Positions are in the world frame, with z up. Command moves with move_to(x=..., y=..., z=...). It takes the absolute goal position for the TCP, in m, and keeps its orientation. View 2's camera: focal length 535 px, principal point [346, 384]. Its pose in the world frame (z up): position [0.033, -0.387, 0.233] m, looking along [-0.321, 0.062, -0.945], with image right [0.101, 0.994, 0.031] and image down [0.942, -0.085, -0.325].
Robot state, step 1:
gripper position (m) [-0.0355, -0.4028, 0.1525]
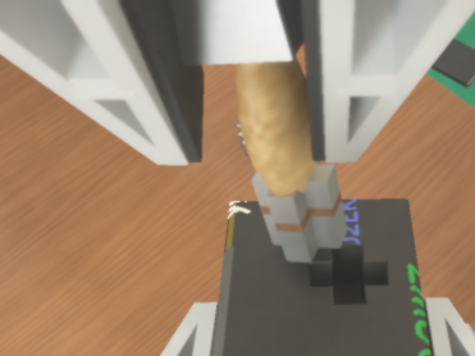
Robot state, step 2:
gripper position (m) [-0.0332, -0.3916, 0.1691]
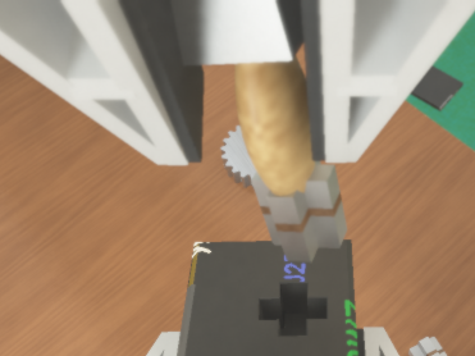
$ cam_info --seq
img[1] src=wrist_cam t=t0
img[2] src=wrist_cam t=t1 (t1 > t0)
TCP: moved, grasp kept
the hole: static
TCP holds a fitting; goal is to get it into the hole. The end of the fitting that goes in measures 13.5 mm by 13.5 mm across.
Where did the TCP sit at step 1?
[-0.0355, -0.4028, 0.1525]
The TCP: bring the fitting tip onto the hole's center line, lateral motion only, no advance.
move_to(x=-0.0325, y=-0.3963, z=0.1693)
